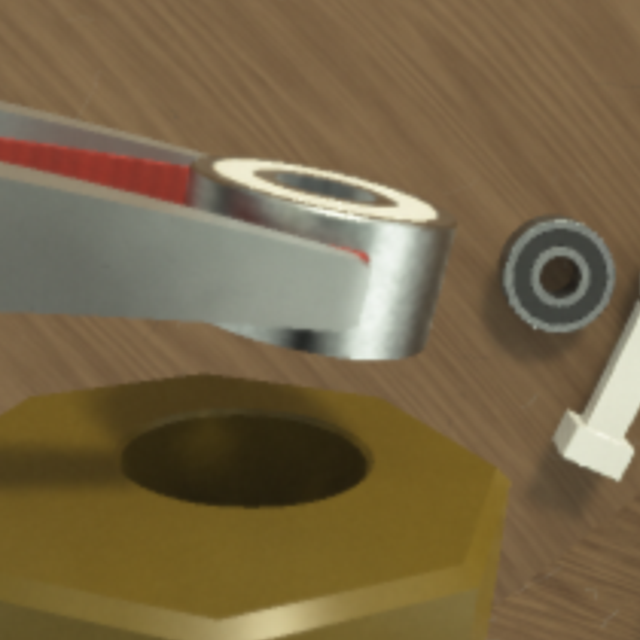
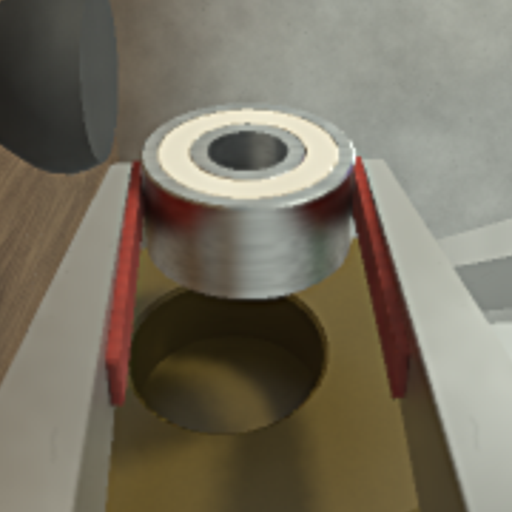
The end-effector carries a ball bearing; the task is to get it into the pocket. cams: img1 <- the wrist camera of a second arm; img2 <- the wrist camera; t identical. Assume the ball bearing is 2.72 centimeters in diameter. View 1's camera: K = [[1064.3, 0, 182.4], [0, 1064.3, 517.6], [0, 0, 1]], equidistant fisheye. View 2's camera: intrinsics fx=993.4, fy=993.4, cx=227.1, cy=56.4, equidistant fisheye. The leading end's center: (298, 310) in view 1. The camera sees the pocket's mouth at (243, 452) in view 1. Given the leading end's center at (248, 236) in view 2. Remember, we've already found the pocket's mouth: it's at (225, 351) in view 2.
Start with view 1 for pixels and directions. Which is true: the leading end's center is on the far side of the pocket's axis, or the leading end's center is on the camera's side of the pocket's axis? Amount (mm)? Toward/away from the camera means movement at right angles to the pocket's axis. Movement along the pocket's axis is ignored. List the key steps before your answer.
View 1: leading end at (298, 310), pocket at (243, 452)
View 2: leading end at (248, 236), pocket at (225, 351)
Let g be the gap along the axis, d the offset away from view 1's camera, and s the offset to the right in view 1
s ≈ 5.4 mm
In view 1 it looks 14.8 mm out along the axis: 0.92 g + 0.38 d - 0.01 s = 14.8
In view 2 it looks 4.1 mm across the axis (right is positive): -1.0 d + 0.09 s = 4.1
Solving: g = 17.6 mm, d = -3.6 mm
Answer: camera's side, 3.6 mm

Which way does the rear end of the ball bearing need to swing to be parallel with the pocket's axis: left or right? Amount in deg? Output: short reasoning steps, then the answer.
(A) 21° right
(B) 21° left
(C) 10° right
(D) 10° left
Leading end at (298, 310)
10 mm back along its center line: (319, 217)
If it were straight, that would be at (301, 214)
The difference has a component of 17.3 px right
At about 9.97 px/mm, that's 17.3 / 9.97 = 1.7 mm
Its rear end leans asin(1.7 / 10) = 10° that way, so its leading end points left
Answer: D

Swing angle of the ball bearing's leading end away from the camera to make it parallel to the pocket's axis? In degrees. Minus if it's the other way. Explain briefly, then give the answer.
Leading end at (298, 310)
10 mm back along its center line: (319, 217)
If it were straight, that would be at (301, 214)
The difference has a component of 0.4 px towards the camera
At about 1.67 px/mm, that's 0.4 / 1.67 = 0.2 mm
Its rear end leans asin(0.2 / 10) = 1° that way, so its leading end points away from the camera
Answer: -1

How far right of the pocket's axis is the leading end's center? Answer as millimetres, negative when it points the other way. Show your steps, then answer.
Leading end at (298, 310), pocket at (243, 452)
Gap along the axis ≈ 17.5 mm
Pushed straight in, it lands at (292, 466)
Its miss has a component of 48.9 px right
Scale that way ≈ 9.05 px/mm
Offset = 48.9 / 9.05 = 5.4 mm
Answer: 5.4
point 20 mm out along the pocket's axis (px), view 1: (247, 277)
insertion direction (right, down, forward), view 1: [0.00, 0.90, 0.44]
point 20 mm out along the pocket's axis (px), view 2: (218, 252)
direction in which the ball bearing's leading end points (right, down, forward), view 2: [0.02, 0.91, 0.41]
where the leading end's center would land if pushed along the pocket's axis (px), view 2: (251, 322)

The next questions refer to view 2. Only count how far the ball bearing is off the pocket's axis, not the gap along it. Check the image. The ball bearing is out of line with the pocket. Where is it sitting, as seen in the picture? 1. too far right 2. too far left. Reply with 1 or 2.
1

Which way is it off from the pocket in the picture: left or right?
Right
